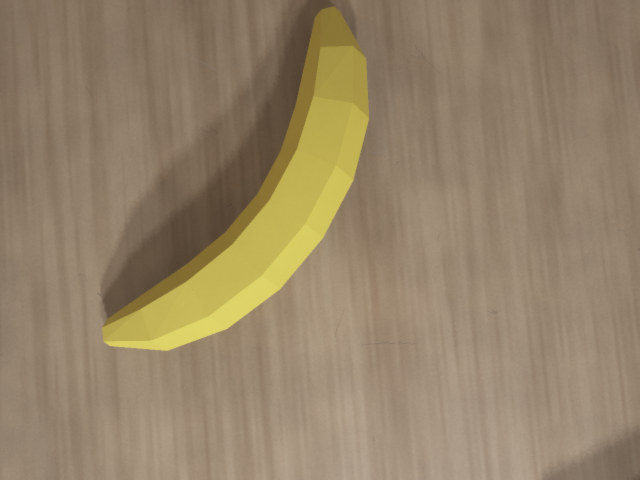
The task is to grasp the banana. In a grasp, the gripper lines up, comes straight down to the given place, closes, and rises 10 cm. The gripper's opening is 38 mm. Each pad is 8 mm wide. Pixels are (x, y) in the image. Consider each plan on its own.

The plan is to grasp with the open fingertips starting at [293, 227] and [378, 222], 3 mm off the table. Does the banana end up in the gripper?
No

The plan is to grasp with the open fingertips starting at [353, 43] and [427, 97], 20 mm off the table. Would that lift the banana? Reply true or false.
false

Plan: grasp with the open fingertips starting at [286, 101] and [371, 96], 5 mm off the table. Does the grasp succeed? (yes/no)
yes

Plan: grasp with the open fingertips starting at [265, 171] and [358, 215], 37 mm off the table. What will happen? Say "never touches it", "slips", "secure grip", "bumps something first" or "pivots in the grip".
never touches it

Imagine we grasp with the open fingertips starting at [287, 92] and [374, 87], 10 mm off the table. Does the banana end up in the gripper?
Yes

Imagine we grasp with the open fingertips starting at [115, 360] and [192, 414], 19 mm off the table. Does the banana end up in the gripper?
No.

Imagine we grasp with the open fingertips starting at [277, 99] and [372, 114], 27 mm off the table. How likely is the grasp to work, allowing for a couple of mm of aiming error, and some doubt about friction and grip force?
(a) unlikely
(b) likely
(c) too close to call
c
